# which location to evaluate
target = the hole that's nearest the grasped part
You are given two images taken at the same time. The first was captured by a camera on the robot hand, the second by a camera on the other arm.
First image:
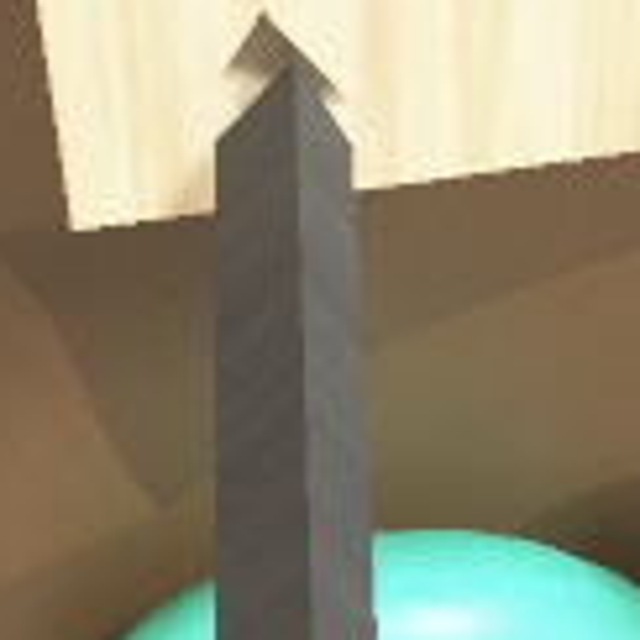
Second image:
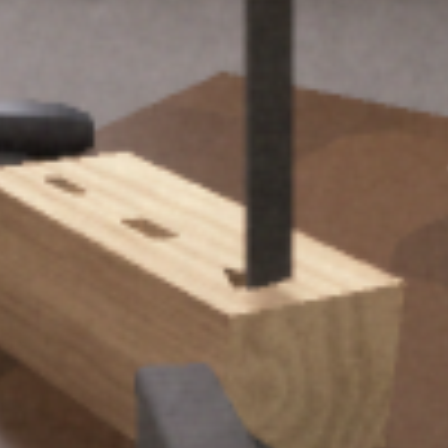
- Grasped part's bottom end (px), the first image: (287, 115)
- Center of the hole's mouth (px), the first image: (267, 80)
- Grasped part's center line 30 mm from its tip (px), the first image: (300, 597)
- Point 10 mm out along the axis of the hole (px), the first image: (296, 222)
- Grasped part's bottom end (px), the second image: (261, 279)
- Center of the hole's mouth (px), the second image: (245, 279)
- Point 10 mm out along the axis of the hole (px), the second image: (252, 209)
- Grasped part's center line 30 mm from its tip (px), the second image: (261, 69)
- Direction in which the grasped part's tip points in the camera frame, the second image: [0.04, 0.98, 0.21]
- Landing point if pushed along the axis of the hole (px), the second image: (260, 283)
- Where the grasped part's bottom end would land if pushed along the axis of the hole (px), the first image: (285, 106)

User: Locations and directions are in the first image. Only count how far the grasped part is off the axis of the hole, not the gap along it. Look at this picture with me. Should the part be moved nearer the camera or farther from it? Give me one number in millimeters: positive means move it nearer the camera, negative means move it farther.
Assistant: +2 mm

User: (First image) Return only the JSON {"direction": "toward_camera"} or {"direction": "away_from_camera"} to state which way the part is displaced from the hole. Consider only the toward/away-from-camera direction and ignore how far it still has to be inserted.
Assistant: {"direction": "away_from_camera"}

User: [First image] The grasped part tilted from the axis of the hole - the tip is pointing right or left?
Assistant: Right

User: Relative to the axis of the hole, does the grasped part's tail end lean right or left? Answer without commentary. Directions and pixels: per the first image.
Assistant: Left
